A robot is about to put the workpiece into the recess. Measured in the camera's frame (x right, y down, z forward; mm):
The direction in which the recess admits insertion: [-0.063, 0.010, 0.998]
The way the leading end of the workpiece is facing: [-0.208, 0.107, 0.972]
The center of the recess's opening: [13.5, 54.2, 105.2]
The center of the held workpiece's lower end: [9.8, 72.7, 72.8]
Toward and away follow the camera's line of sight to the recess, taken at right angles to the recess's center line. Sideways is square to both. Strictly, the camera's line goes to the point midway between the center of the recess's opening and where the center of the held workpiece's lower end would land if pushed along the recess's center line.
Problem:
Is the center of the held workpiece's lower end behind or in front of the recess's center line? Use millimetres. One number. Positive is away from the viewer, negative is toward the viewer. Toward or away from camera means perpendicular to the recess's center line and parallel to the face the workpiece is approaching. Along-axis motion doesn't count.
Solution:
16.6
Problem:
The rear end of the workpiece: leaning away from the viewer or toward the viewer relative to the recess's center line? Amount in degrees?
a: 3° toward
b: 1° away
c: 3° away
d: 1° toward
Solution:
a
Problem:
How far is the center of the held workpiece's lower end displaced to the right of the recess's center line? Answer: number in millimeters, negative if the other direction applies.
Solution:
-10.5
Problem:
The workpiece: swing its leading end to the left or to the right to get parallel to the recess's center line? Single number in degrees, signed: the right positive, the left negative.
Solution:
10
